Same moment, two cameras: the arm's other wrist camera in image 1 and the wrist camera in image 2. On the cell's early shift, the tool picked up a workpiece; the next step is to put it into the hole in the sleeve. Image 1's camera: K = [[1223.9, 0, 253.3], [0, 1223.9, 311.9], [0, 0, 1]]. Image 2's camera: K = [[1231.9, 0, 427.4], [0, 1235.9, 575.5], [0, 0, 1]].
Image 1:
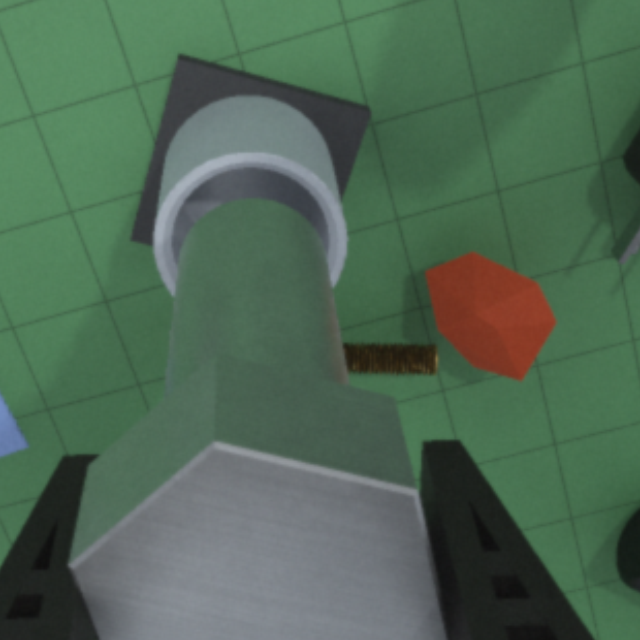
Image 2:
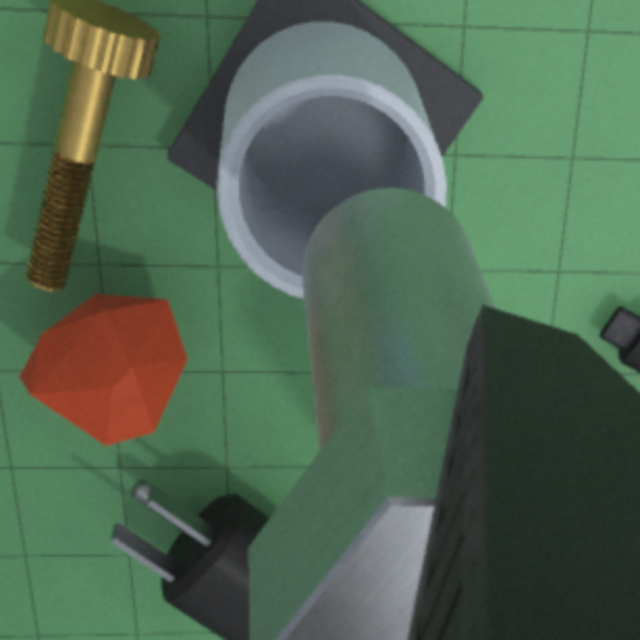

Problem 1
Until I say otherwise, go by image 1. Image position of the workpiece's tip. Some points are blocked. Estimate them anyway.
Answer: [252, 264]
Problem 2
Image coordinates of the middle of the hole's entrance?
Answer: [250, 245]
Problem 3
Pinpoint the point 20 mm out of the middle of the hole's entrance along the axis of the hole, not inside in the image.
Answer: [252, 288]
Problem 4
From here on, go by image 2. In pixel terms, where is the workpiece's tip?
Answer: [387, 268]
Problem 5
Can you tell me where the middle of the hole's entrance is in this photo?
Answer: [333, 196]
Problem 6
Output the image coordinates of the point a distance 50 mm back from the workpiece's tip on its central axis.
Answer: [427, 431]
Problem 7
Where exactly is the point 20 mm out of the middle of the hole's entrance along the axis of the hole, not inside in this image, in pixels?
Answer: [338, 239]
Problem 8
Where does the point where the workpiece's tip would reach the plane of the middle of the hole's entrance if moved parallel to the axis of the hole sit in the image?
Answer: [375, 209]
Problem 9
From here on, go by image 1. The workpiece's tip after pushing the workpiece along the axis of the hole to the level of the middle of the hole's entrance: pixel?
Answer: [250, 210]
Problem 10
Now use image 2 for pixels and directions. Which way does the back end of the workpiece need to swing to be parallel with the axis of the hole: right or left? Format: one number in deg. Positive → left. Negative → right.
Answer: 1.1
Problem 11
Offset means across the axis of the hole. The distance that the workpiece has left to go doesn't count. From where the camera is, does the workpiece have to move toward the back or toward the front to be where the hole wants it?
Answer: front
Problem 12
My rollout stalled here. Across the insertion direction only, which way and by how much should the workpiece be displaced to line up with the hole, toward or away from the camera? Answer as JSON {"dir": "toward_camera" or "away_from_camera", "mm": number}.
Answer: {"dir": "toward_camera", "mm": 3.3}
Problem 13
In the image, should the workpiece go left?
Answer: Yes
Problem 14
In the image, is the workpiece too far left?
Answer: No
